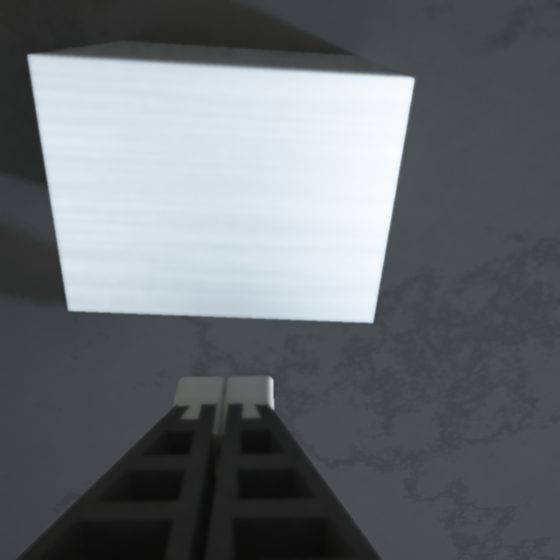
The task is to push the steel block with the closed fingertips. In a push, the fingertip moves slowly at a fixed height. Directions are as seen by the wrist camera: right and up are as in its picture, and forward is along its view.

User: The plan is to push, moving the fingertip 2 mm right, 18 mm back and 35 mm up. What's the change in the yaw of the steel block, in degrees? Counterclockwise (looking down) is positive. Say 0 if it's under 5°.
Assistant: 0

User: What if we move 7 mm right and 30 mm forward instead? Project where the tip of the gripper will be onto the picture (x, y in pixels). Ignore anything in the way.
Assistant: (262, 373)
